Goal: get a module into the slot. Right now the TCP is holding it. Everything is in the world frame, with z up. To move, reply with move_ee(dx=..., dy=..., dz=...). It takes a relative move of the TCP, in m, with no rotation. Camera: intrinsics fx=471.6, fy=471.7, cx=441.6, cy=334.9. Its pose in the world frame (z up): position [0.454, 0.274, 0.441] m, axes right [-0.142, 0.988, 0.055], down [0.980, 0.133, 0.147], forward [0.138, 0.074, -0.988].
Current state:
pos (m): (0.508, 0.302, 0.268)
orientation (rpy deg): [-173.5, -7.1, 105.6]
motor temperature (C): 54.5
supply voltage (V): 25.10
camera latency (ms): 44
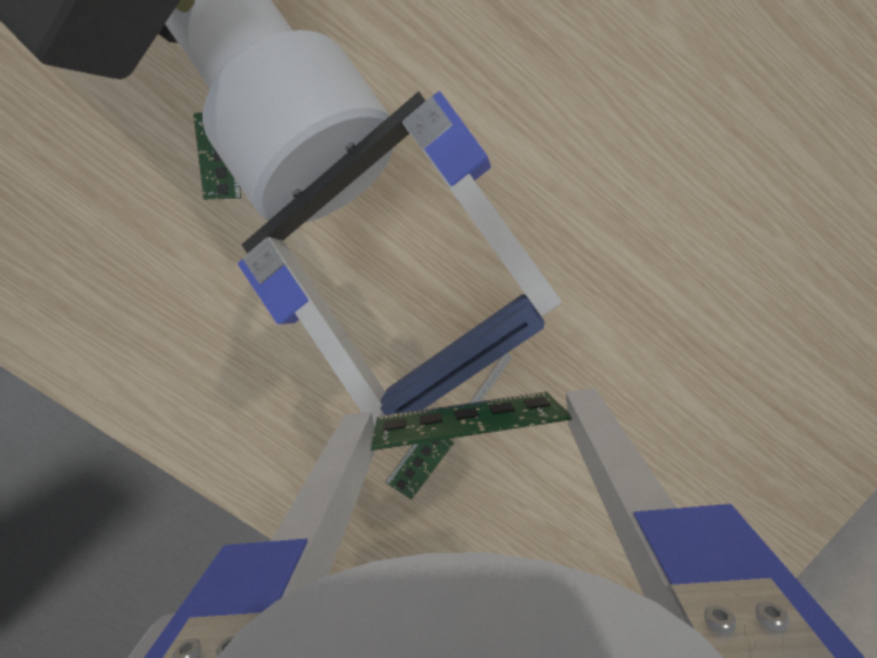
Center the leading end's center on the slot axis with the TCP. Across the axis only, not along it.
move_ee(dx=-0.010, dy=-0.004, dz=0.001)

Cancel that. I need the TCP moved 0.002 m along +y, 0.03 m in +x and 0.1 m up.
move_ee(dx=0.030, dy=0.002, dz=0.100)
